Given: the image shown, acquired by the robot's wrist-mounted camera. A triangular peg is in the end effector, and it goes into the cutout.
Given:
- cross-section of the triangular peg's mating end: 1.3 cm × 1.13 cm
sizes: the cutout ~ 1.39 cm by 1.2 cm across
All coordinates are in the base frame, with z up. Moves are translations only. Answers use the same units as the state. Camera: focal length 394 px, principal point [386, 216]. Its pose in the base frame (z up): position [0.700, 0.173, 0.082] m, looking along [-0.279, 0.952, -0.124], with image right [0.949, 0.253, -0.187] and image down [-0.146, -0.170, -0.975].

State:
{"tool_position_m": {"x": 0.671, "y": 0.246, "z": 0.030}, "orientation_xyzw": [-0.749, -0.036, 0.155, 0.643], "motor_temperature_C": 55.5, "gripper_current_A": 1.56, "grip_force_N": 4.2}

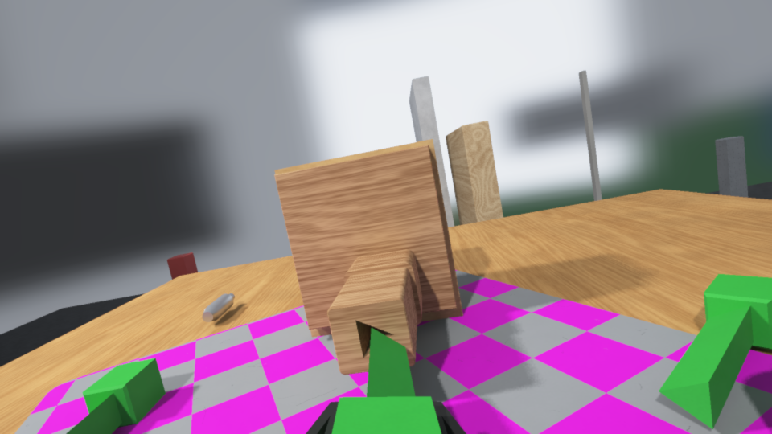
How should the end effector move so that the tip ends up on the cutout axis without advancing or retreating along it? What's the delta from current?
{"x": -0.004, "y": -0.001, "z": 0.003}
